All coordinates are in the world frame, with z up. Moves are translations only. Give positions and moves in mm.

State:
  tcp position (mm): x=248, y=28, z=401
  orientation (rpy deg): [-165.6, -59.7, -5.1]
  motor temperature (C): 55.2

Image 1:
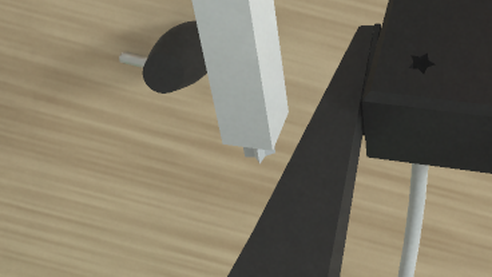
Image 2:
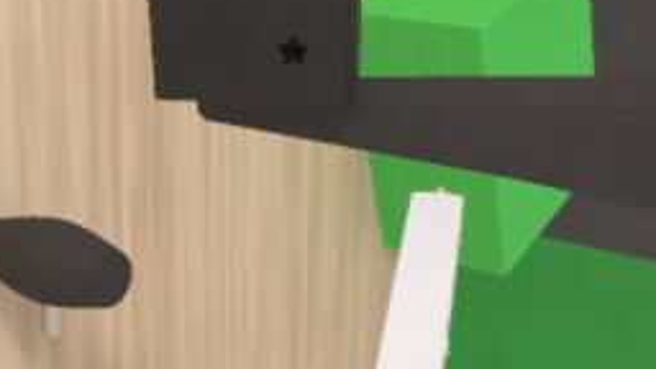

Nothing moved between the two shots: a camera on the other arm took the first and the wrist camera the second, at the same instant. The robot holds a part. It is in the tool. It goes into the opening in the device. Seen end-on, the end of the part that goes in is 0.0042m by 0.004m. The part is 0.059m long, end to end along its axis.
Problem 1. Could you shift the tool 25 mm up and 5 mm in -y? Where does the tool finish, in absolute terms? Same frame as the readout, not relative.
x=248, y=23, z=426
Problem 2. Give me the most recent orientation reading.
[-165.6, -59.7, -5.1]
